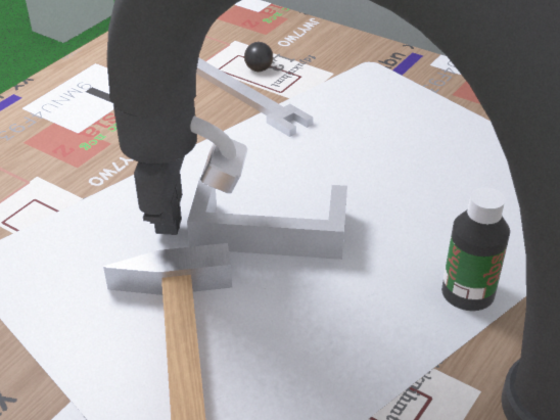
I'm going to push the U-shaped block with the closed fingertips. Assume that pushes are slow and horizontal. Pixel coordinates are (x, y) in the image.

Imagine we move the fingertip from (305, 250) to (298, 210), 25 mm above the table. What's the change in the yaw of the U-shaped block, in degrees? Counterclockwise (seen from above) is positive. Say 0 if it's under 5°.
29
